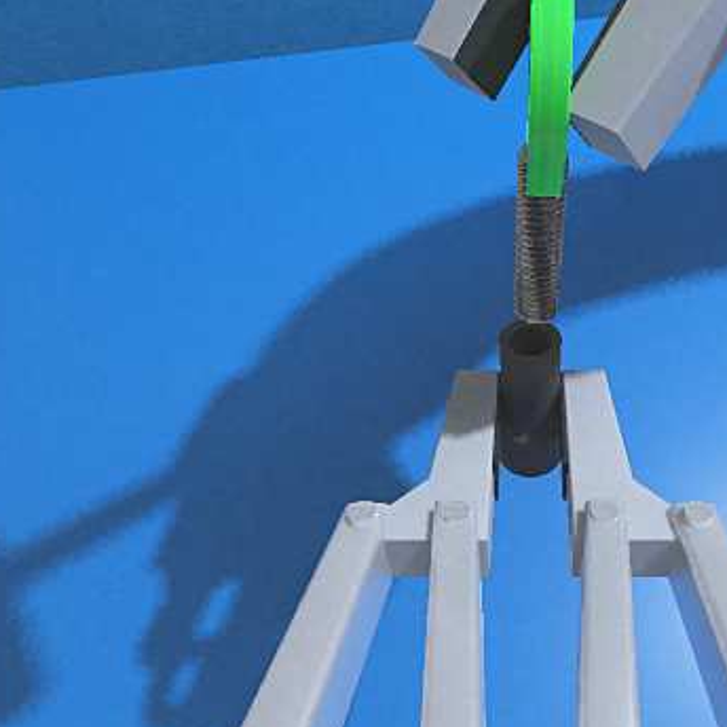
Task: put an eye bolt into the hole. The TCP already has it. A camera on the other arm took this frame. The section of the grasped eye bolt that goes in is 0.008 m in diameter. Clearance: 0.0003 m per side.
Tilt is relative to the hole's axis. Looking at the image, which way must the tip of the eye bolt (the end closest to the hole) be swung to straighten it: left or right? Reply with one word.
right
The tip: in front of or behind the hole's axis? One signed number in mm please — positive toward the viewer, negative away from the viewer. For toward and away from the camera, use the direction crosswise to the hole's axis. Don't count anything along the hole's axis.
2.1
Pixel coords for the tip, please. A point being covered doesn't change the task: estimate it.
[535, 311]
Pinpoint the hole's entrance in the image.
[530, 338]
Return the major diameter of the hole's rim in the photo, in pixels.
43
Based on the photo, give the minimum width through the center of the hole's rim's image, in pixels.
29
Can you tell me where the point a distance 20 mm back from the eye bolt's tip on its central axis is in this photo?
[540, 214]
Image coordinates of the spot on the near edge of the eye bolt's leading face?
[535, 324]
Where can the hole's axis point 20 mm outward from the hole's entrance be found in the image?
[530, 252]
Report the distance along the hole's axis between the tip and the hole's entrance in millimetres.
8.7 mm
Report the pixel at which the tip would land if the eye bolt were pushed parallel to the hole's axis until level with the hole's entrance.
[535, 345]
